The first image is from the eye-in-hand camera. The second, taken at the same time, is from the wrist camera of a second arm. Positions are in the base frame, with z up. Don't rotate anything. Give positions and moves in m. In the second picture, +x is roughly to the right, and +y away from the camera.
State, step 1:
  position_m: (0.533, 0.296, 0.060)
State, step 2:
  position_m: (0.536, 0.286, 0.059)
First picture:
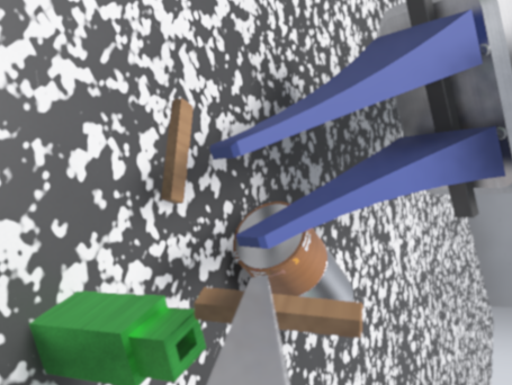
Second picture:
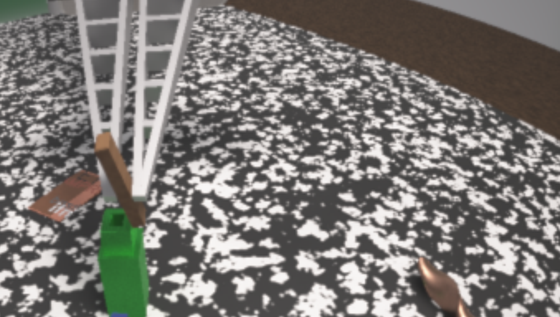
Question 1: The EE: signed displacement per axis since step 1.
(0.003, -0.010, -0.001)

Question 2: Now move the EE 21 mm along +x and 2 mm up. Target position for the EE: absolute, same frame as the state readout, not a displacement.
(0.557, 0.286, 0.061)

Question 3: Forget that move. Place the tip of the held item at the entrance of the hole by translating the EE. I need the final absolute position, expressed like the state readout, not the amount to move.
(0.527, 0.291, 0.056)
